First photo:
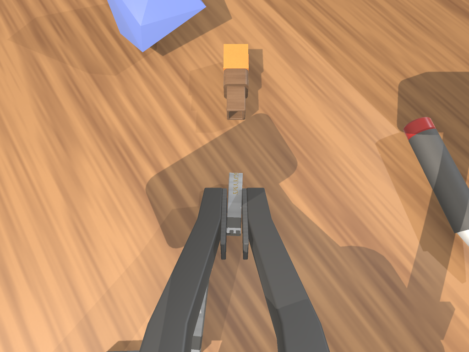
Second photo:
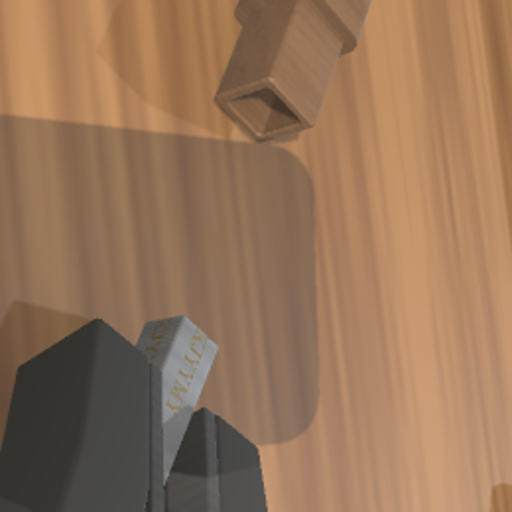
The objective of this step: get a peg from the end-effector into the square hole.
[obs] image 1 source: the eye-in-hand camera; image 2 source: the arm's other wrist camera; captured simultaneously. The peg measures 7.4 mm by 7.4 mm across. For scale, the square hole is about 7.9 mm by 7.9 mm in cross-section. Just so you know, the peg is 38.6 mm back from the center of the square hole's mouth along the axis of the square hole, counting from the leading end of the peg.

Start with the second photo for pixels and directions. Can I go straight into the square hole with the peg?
Yes. It's lined up and straight, so guide it straight in.
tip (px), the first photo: (235, 175)
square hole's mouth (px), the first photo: (236, 115)
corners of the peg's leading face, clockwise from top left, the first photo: (229, 172), (242, 173), (242, 177), (229, 177)
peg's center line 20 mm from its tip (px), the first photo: (234, 210)
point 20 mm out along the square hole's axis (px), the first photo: (236, 145)
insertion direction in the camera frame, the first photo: [0.00, -0.93, 0.37]
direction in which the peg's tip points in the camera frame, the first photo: [0.04, -0.93, 0.37]
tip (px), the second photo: (181, 335)
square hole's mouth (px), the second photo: (264, 113)
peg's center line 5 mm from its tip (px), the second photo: (168, 366)
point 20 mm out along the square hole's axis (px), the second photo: (223, 222)
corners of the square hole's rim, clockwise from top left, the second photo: (227, 102), (268, 88), (301, 123), (259, 136)
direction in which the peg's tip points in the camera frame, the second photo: [0.35, -0.80, 0.49]
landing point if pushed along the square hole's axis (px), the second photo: (263, 112)
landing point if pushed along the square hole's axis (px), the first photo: (235, 115)
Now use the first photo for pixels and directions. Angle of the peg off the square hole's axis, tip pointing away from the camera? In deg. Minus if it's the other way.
-0.1
